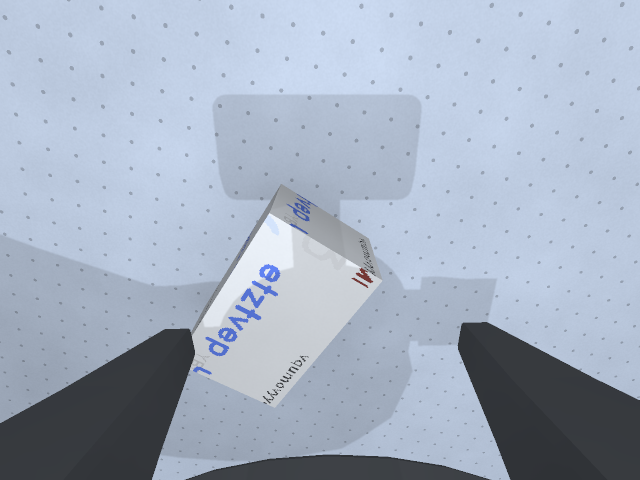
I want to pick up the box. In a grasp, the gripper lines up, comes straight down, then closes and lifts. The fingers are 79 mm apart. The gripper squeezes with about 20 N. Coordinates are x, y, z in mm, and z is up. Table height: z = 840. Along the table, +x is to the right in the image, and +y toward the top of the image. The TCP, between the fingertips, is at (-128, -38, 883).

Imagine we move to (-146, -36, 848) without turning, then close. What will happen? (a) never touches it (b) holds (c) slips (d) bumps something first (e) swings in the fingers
b

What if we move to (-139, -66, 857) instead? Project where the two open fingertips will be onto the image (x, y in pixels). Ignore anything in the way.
(199, 351) and (396, 347)

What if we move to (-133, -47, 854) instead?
(210, 307) and (415, 303)

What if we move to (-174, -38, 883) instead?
(40, 340) and (306, 334)
